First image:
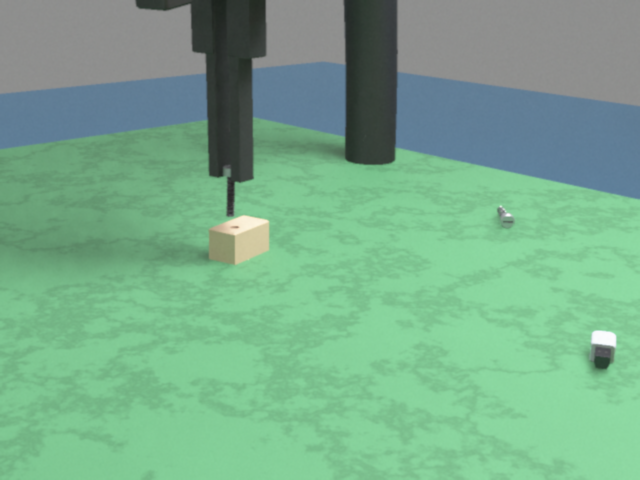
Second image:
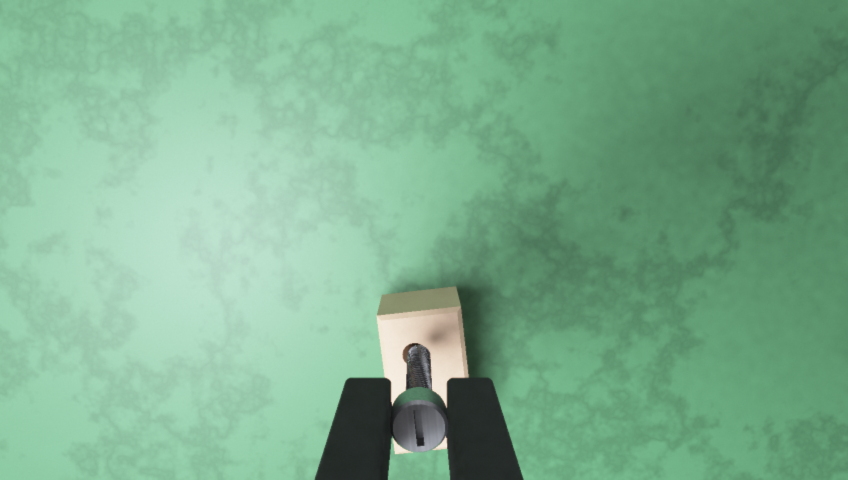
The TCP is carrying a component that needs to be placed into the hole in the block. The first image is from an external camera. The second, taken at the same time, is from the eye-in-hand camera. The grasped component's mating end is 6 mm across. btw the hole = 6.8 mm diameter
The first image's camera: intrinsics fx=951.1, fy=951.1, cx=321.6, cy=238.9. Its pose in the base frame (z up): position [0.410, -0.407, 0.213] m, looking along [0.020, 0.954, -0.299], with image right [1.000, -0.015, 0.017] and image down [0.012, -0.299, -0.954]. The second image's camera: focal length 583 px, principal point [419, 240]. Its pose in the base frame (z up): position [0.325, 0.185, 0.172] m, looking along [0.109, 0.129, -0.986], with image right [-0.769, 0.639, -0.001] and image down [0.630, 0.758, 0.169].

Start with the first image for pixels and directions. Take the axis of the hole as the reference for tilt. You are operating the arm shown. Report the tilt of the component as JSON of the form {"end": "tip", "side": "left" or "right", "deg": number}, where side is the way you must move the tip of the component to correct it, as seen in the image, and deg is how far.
{"end": "tip", "side": "right", "deg": 2}

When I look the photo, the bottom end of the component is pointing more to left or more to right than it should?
left

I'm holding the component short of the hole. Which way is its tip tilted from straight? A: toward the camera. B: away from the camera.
A

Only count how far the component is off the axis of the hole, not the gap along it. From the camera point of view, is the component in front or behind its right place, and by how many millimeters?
In front, 1.4 mm
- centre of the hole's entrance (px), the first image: [234, 227]
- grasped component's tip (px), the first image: [230, 216]
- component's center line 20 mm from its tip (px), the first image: [230, 187]
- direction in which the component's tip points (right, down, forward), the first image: [-0.04, 0.96, 0.26]
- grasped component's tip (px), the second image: [418, 355]
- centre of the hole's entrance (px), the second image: [414, 354]
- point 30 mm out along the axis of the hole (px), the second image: [413, 404]
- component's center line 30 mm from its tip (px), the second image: [419, 415]
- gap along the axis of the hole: 8.6 mm
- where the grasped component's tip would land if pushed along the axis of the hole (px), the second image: [418, 343]
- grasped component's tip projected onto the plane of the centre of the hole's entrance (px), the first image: [230, 227]

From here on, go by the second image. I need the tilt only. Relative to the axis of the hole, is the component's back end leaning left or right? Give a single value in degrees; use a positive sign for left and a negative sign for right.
0

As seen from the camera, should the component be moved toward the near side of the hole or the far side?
far
